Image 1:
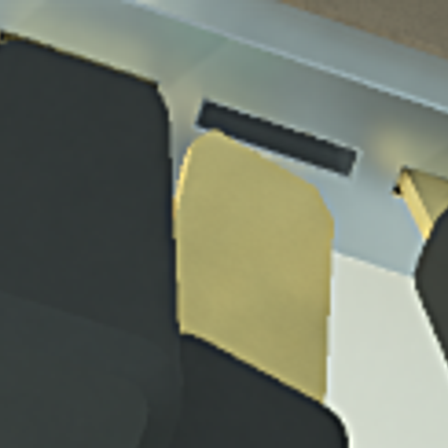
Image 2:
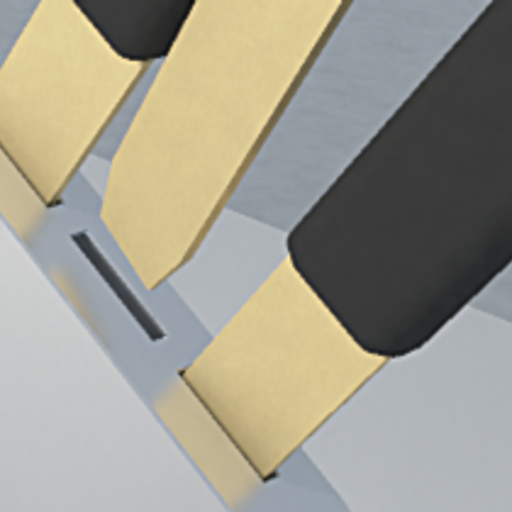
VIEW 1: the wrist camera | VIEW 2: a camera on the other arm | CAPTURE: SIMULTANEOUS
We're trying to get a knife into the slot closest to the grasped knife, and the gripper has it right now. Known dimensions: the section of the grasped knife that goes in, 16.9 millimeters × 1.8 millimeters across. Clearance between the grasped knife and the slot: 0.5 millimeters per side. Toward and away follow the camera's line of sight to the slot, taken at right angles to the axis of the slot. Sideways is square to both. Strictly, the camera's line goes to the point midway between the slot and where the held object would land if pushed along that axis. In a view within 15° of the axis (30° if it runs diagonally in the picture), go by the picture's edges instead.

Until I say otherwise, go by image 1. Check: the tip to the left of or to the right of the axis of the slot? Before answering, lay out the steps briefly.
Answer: Tip at (263, 161), slot at (277, 139)
Gap along the axis ≈ 5.5 mm
Pushed straight in, it lands at (260, 150)
Its miss has a component of 15.9 px left
Scale that way ≈ 9.15 px/mm
Offset = 15.9 / 9.15 = 1.7 mm
So: Left
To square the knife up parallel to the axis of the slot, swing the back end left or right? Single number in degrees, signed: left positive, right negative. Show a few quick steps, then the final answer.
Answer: Tip at (263, 161)
50 mm back along its center line: (235, 362)
If it were straight, that would be at (295, 301)
The difference has a component of 53.8 px left
At about 11.86 px/mm, that's 53.8 / 11.86 = 4.5 mm
Its back end leans asin(4.5 / 50) = 5° that way, so its tip points right
So: -5
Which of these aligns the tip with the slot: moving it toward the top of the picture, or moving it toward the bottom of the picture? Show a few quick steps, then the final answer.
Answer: Tip at (263, 161), slot at (277, 139)
Gap along the axis ≈ 5.5 mm
Pushed straight in, it lands at (260, 150)
Its miss has a component of 11.1 px toward the bottom of the picture
Scale that way ≈ 9.72 px/mm
Offset = 11.1 / 9.72 = 1.1 mm
So: Up
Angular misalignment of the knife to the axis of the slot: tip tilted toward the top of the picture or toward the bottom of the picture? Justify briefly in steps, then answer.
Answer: Tip at (263, 161)
50 mm back along its center line: (235, 362)
If it were straight, that would be at (295, 301)
The difference has a component of 64.4 px toward the bottom of the picture
At about 11.84 px/mm, that's 64.4 / 11.84 = 5.4 mm
Its back end leans asin(5.4 / 50) = 6° that way, so its tip points toward the top of the picture
So: Up
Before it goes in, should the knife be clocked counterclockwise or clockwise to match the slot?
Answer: counterclockwise
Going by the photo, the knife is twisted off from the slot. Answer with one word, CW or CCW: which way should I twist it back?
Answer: CCW
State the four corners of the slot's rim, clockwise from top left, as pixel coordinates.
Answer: (204, 100), (359, 152), (349, 178), (195, 126)
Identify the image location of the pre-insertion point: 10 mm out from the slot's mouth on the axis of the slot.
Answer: (283, 160)
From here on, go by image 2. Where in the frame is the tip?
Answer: (126, 252)
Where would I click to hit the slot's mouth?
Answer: (119, 285)
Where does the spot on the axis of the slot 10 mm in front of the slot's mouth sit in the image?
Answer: (159, 233)
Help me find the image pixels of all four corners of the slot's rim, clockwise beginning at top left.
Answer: (71, 236), (86, 231), (167, 334), (153, 340)
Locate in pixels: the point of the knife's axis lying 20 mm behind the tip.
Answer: (192, 137)
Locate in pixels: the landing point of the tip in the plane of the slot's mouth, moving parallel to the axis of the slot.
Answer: (105, 280)
